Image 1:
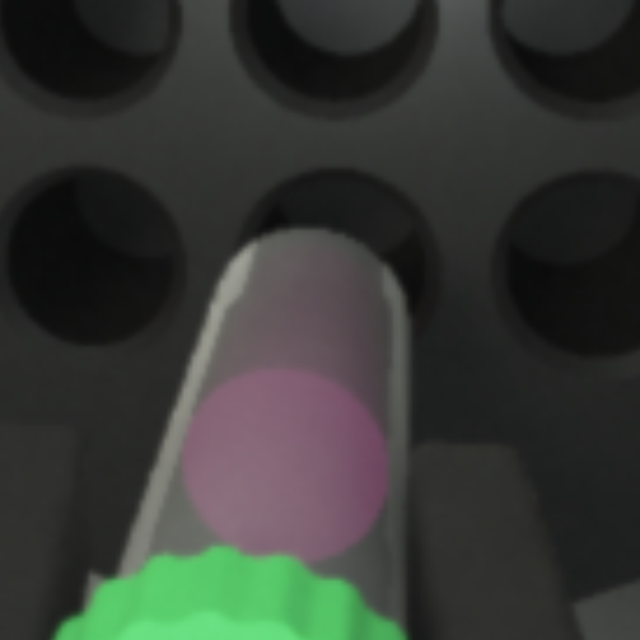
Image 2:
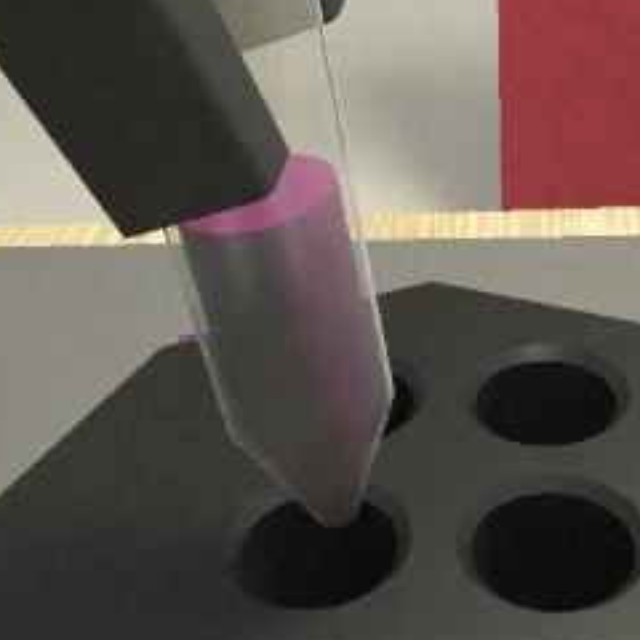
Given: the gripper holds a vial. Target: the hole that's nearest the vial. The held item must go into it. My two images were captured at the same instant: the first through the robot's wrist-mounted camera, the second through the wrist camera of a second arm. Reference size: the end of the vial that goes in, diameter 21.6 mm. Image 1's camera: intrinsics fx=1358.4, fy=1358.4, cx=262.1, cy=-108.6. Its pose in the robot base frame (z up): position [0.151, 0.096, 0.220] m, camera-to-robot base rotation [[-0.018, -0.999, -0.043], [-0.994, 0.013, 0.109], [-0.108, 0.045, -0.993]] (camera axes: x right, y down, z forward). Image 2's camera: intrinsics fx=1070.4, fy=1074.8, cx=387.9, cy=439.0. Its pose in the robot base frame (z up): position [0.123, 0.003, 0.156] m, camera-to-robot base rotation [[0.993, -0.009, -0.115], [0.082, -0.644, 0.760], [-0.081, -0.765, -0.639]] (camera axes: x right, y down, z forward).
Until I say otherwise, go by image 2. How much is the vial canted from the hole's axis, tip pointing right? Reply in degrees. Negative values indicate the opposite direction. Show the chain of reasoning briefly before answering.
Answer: Tip at (337, 513)
30 mm back along its center line: (291, 333)
If it were straight, that would be at (309, 332)
The difference has a component of 18.4 px left
At about 8.37 px/mm, that's 18.4 / 8.37 = 2.2 mm
Its rear end leans asin(2.2 / 30) = 4° that way, so its tip points right
=> 4

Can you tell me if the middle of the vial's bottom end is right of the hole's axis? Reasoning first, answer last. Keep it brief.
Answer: Tip at (337, 513), hole at (317, 538)
Gap along the axis ≈ 2.9 mm
Pushed straight in, it lands at (340, 529)
Its miss has a component of 23.9 px right
Scale that way ≈ 7.22 px/mm
Offset = 23.9 / 7.22 = 3.3 mm
=> Yes

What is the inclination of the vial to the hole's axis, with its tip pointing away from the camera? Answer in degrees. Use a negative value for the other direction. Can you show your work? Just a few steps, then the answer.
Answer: If it were straight, the vial would be seen about 47° from end-on
It's seen about 48° from end-on
Its rear end leans 48 - 47 = 1° away from the camera, so its tip points toward the camera
=> -1
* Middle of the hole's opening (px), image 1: (337, 271)
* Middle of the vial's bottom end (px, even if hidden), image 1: (321, 254)
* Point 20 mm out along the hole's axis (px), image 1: (327, 329)
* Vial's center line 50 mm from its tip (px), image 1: (283, 475)
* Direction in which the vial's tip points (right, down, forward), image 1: [0.11, -0.12, 0.99]
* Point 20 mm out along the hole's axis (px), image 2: (297, 425)
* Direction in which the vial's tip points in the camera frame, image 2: [0.16, 0.76, 0.63]
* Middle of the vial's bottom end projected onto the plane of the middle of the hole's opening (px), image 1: (322, 247)
